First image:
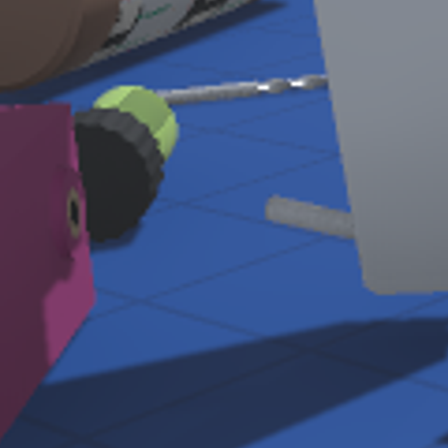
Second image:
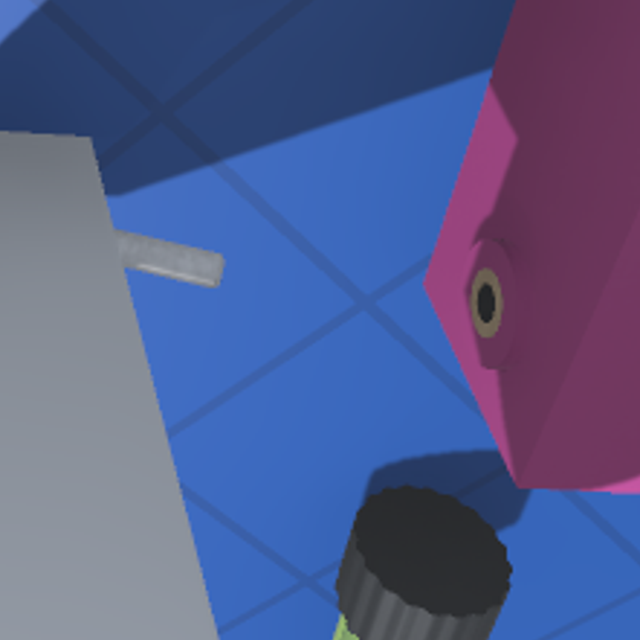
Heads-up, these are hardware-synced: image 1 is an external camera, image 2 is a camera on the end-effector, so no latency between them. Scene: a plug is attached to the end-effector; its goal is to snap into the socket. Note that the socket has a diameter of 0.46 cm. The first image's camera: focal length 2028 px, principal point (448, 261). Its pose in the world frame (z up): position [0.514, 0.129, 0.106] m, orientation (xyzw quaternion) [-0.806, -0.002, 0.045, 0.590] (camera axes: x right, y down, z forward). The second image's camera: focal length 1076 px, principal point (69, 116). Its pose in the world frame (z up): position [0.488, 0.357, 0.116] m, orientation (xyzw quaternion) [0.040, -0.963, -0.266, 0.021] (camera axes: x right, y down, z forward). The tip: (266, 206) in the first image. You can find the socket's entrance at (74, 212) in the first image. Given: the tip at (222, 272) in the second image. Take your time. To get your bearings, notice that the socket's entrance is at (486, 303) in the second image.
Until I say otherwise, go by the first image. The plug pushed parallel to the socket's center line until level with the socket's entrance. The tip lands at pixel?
(71, 217)

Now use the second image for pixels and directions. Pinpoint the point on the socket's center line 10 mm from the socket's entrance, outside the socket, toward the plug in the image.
(401, 298)

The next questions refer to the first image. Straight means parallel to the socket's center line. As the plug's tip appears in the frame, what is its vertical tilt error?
Tip tilted up

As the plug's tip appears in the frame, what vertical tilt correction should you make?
Tip tilted down

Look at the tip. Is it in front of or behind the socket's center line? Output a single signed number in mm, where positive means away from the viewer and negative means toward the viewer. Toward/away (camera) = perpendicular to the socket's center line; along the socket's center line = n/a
-2.1

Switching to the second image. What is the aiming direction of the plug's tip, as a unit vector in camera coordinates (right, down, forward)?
[0.96, 0.21, -0.18]

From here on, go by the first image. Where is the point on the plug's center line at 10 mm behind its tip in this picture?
(328, 221)

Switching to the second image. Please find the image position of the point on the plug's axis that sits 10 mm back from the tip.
(136, 251)

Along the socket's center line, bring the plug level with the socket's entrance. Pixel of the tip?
(491, 288)

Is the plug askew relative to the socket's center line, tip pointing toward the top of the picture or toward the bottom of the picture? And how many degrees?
down, 10°

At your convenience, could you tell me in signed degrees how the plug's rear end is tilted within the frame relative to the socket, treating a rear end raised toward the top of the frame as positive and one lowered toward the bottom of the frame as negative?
+10°
